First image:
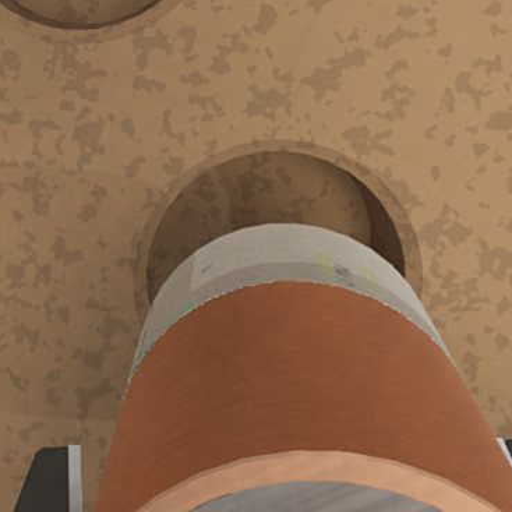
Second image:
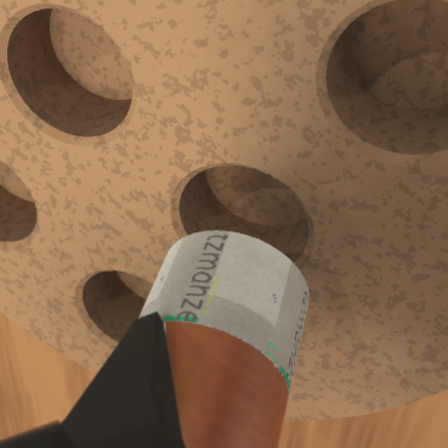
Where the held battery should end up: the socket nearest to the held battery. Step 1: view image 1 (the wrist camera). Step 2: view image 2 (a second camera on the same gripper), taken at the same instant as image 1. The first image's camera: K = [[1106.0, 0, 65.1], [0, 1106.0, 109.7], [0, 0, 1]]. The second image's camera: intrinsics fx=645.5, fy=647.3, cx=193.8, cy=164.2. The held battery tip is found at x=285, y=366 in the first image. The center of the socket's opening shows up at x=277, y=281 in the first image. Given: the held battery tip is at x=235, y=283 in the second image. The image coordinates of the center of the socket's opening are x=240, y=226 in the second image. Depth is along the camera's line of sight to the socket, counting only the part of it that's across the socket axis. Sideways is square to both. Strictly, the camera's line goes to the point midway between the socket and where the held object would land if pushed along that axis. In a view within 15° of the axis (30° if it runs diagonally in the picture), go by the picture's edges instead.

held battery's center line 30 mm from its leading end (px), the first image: x=299, y=485
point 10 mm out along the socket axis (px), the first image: x=288, y=303
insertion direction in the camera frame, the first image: [0.05, -0.12, 0.99]
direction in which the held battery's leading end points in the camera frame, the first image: [0.16, -0.12, 0.98]
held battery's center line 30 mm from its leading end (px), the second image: x=196, y=402
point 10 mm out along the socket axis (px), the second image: x=228, y=252
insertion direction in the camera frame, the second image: [0.34, -0.54, 0.77]
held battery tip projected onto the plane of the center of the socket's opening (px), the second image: x=258, y=229
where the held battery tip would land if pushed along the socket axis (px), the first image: x=263, y=313
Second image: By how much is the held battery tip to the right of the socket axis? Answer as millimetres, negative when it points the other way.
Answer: 4.3
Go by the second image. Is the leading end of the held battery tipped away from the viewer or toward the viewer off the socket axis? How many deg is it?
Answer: toward, 4°
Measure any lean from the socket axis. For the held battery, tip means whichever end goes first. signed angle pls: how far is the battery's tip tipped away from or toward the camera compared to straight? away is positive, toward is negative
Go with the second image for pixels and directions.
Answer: -4°
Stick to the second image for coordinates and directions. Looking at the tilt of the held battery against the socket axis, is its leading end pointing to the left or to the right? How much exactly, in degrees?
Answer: left, 4°
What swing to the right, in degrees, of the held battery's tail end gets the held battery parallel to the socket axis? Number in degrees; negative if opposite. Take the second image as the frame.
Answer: -4
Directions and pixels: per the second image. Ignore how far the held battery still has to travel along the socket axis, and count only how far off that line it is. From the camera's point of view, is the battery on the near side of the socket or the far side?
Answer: The near side.
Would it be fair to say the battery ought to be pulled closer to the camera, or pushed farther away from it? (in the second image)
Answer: pushed
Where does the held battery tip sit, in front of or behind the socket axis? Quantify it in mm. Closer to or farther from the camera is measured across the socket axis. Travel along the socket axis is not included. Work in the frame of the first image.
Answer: behind, 3.3 mm
